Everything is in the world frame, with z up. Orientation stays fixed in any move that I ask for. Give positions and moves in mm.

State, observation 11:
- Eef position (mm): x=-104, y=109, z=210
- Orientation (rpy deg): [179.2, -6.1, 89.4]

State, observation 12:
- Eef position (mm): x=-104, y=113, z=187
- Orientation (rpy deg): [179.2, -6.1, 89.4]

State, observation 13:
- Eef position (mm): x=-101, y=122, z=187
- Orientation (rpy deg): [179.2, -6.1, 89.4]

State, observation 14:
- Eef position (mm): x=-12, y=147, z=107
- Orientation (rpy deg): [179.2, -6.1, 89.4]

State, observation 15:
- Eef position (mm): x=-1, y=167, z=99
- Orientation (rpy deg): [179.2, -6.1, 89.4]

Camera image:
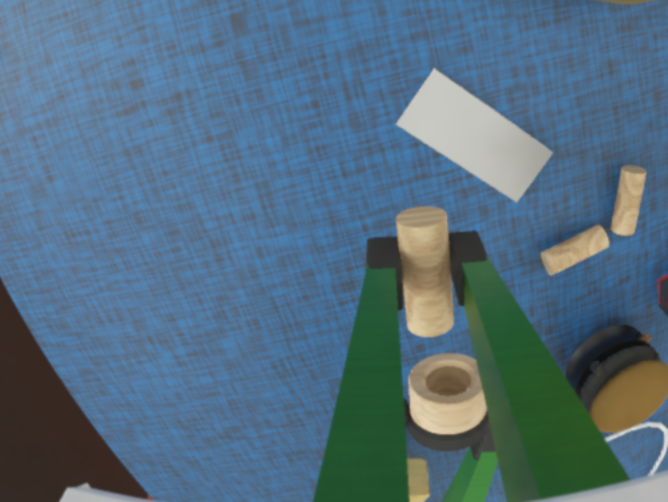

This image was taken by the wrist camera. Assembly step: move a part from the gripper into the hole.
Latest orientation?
[179.2, -6.1, 89.4]
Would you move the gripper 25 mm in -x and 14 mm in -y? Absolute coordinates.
x=-26, y=153, z=99
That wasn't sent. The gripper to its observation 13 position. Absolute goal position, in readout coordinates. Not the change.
x=-101, y=122, z=187
